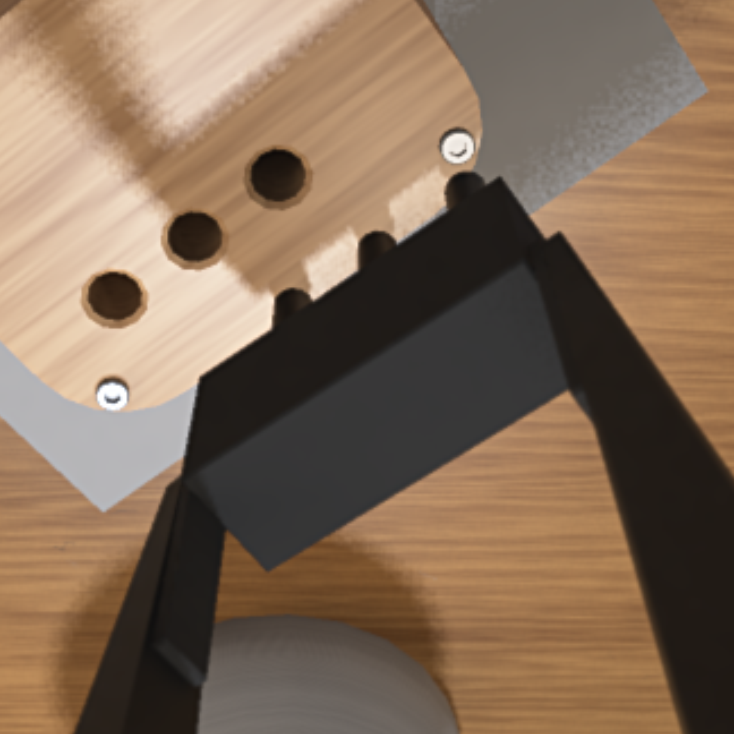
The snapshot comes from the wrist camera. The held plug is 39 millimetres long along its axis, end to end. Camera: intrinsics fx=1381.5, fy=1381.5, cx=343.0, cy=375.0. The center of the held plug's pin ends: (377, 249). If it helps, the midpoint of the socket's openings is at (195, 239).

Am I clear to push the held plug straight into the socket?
No. Tilt the held plug's back end 6° to the right, pivoting on its leading end. Move the held plug 20.3 mm to the left and 3.1 mm nearer to the camera. Then push it straight in.
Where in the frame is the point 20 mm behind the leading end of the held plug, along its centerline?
(382, 329)
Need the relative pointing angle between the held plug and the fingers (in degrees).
0
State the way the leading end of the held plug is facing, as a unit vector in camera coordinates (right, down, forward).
[0.00, -0.48, 0.88]
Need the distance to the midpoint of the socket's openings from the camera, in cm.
15.9 cm
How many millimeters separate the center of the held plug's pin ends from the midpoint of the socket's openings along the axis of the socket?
3.6 mm
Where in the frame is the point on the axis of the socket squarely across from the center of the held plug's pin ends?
(195, 252)
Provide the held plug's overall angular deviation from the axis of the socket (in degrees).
6
